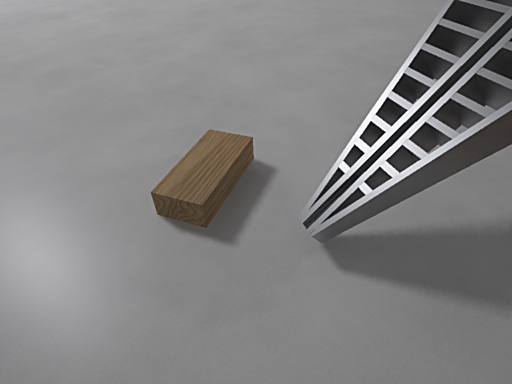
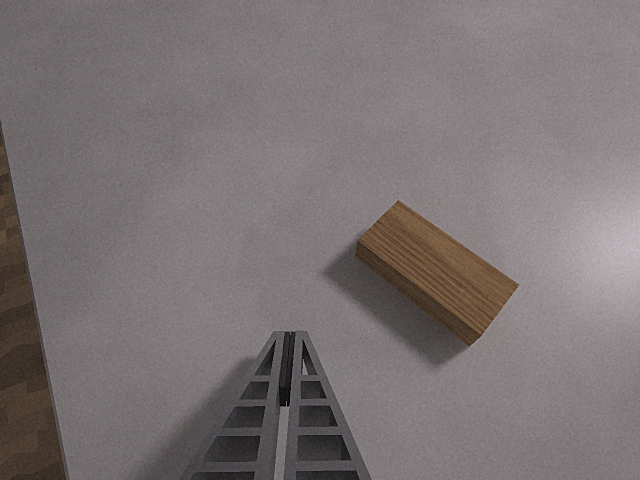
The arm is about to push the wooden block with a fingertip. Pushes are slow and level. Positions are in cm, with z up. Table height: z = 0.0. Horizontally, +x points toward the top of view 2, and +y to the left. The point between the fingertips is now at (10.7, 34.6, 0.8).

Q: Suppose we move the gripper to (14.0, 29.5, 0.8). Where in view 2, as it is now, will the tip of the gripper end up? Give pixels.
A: (413, 265)

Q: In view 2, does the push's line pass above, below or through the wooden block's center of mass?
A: Above it

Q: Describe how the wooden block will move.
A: It slides, and turns clockwise by about 15° (seen from above).
